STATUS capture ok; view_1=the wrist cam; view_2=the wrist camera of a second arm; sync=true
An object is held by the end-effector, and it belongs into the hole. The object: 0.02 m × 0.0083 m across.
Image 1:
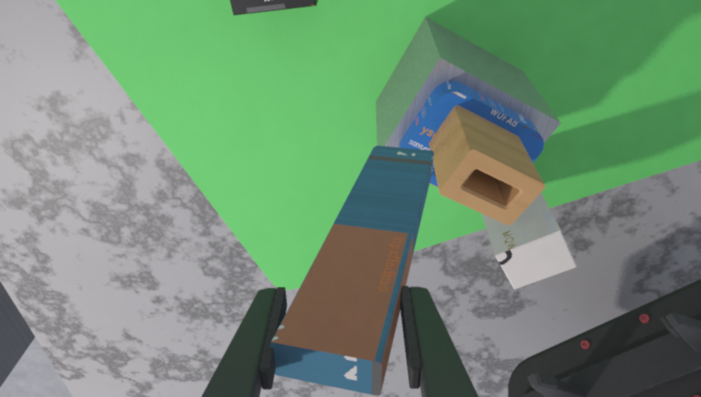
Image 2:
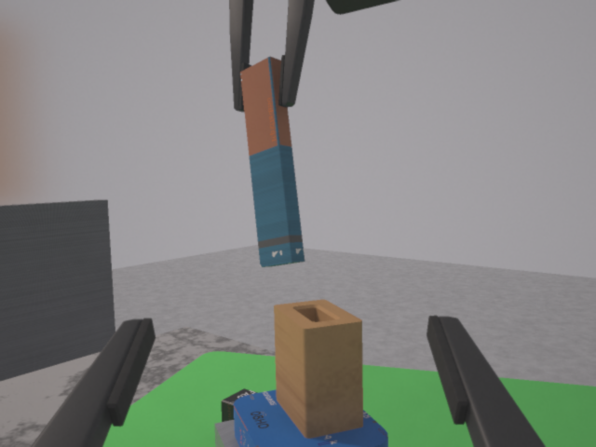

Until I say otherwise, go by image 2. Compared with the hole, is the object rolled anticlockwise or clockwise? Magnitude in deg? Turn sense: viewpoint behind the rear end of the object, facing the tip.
anticlockwise, 28°
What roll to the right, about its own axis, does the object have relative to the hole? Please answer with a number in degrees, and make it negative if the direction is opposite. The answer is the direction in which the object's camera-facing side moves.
28
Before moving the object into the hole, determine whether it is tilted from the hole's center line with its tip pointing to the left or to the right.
right
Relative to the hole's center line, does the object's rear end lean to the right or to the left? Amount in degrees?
left, 5°
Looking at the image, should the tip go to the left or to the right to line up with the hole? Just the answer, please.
right
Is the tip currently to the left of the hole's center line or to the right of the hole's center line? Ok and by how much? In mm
left, 12.6 mm
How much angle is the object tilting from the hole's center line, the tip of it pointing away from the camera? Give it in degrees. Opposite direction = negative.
-13
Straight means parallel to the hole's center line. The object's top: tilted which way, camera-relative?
Away from the camera.
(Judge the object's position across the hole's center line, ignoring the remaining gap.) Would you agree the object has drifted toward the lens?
No
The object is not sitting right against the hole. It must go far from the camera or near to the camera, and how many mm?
Near to the camera, by 37.6 mm.
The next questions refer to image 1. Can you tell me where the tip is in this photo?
(402, 159)
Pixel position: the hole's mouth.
(491, 189)
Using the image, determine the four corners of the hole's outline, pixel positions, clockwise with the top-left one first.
(476, 169), (521, 191), (506, 208), (462, 187)
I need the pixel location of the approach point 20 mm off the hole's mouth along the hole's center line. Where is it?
(504, 222)
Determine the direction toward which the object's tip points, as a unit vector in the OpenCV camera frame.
[0.24, -0.47, 0.85]
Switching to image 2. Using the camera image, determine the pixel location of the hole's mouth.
(315, 312)
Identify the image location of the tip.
(282, 264)
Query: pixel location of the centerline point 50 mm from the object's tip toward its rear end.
(270, 152)
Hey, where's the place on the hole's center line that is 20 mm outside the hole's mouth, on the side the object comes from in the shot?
(314, 257)
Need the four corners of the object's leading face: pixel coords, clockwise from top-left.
(259, 267), (292, 262), (305, 261), (272, 266)
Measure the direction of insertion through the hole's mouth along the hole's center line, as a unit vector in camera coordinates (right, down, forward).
[0.02, 0.99, 0.10]
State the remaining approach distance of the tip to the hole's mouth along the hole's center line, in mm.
11.2 mm
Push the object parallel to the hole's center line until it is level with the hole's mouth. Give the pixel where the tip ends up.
(282, 289)
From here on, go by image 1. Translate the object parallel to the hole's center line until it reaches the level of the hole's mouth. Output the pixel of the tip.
(401, 143)
